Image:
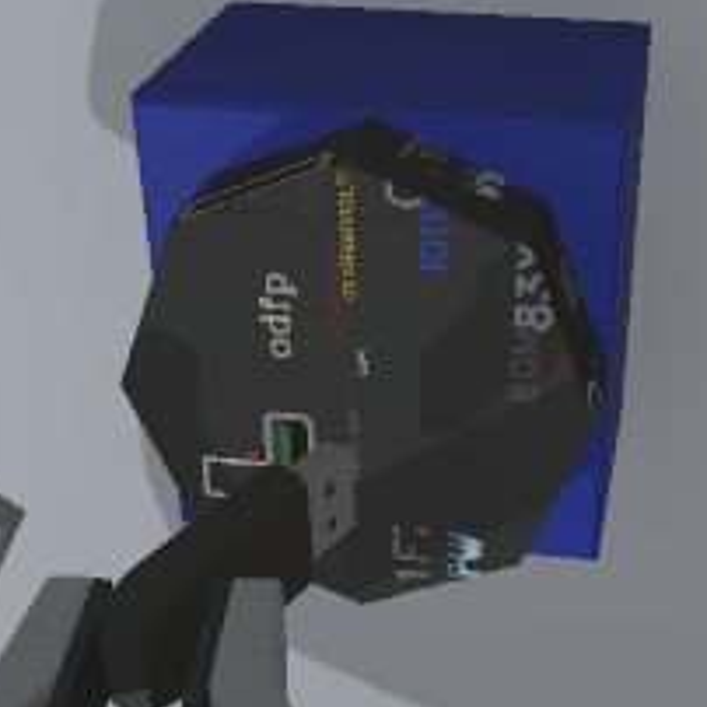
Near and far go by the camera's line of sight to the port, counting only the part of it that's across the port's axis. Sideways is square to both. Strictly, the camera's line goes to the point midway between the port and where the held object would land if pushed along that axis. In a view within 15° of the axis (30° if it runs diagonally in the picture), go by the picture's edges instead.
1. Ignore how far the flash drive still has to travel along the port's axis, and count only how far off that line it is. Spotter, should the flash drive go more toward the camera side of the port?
No
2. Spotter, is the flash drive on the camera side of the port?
Yes
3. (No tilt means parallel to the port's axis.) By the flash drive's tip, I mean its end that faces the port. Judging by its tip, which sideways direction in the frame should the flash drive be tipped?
Left
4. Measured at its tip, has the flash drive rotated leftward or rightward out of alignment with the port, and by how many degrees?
Rightward, 18°
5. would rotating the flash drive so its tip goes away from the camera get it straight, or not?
yes
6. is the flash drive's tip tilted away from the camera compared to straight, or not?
no
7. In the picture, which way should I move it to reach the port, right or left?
left
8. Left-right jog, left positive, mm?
7 mm
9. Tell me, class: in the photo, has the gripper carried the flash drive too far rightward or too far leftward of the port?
It has carried it too far rightward.
